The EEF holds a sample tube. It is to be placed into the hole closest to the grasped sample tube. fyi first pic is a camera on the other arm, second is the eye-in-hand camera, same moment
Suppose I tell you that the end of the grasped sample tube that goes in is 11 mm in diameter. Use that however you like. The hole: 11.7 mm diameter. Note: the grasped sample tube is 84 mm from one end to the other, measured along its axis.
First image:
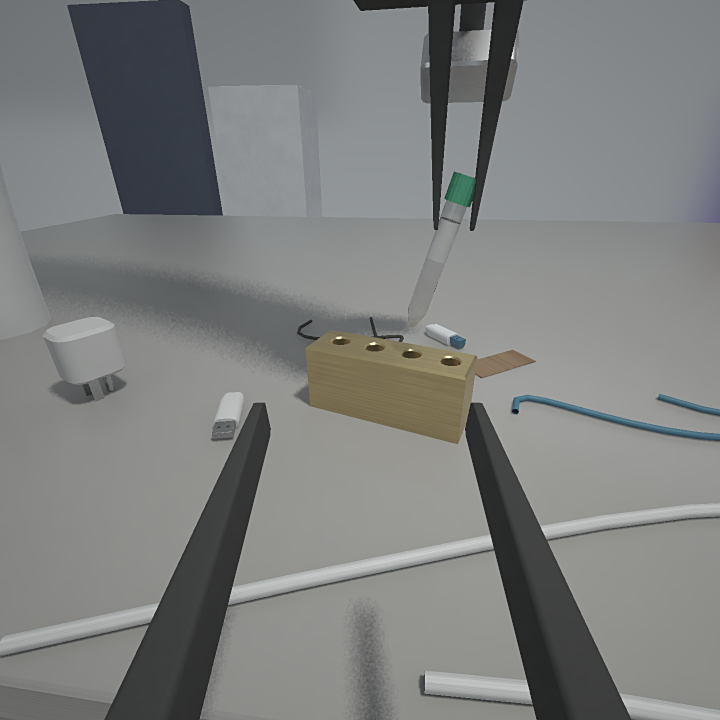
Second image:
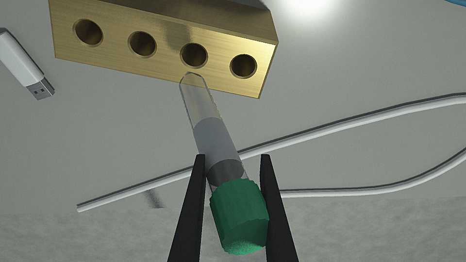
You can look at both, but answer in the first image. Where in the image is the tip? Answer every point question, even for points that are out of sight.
[411, 326]

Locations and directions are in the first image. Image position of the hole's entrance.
[411, 353]

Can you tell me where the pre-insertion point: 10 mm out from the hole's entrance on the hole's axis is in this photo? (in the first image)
[412, 338]

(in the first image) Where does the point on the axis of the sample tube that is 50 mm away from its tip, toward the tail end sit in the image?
[442, 243]

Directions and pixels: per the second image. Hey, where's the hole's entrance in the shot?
[193, 56]

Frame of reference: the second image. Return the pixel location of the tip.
[188, 74]

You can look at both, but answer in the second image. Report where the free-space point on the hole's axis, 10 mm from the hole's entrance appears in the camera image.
[191, 66]

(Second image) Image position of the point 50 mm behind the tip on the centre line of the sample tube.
[215, 147]

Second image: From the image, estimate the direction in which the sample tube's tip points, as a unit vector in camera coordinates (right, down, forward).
[-0.28, -0.59, 0.76]

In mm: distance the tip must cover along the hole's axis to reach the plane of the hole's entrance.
18 mm

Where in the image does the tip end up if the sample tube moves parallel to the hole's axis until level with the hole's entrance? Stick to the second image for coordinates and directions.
[192, 56]

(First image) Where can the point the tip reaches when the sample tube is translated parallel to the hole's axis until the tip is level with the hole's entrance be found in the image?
[409, 353]

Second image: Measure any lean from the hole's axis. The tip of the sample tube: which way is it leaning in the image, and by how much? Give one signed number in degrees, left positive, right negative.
15°

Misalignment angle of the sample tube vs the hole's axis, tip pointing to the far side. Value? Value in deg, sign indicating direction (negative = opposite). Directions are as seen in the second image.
+5

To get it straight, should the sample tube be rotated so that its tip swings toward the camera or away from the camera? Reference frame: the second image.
Toward the camera

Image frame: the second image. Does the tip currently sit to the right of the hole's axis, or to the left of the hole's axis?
Left

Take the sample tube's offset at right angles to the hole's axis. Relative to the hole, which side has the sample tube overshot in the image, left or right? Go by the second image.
Left

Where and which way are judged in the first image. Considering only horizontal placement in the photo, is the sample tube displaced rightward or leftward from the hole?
It's displaced leftward.

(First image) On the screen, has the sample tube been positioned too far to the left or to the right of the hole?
It has been positioned too far to the left.
